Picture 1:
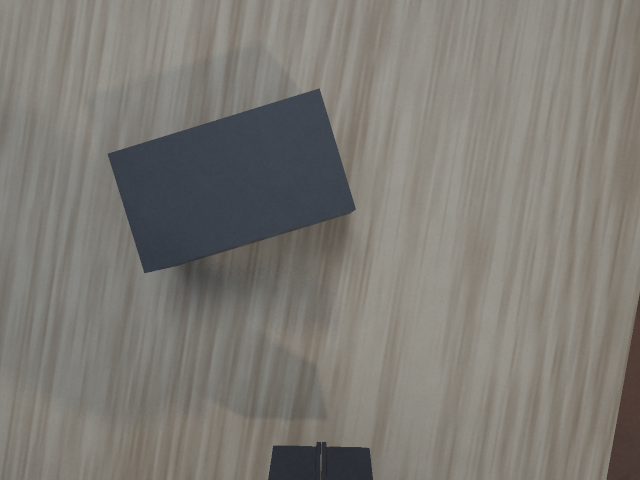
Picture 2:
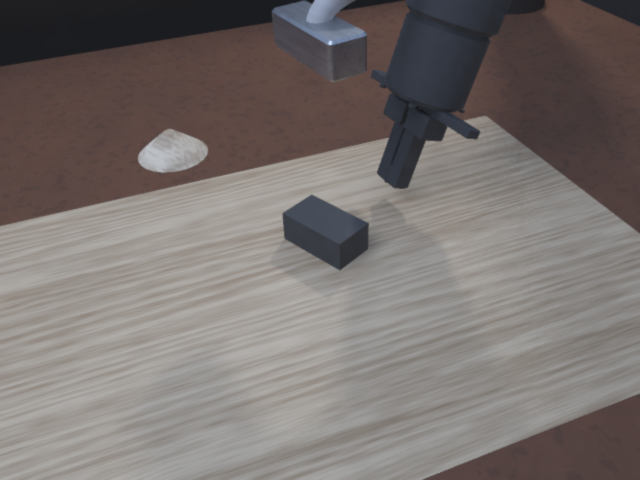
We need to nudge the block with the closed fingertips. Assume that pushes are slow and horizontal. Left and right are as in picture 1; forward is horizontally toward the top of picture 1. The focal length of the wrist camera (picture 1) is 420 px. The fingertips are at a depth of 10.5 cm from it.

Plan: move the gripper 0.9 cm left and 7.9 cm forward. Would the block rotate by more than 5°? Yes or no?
Yes

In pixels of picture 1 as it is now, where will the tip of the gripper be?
(283, 141)

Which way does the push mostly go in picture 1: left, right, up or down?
up

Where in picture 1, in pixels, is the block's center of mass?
(241, 186)
